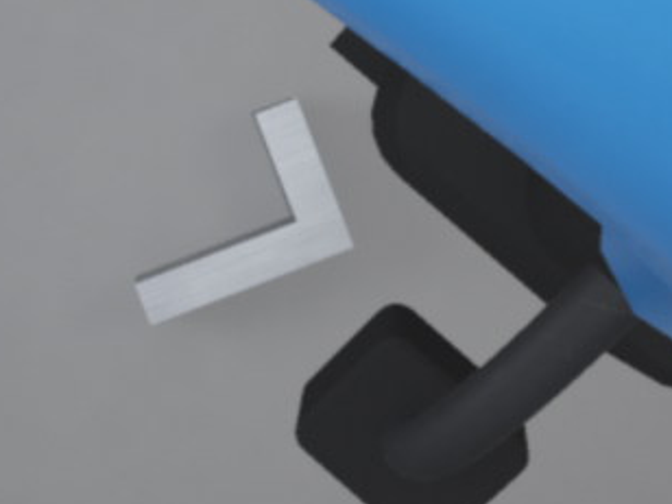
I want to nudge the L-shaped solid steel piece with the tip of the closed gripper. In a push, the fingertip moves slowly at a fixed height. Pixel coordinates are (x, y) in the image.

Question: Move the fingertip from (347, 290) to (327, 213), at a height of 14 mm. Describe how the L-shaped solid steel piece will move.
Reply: It slides, and turns counterclockwise by about 20° (seen from above).
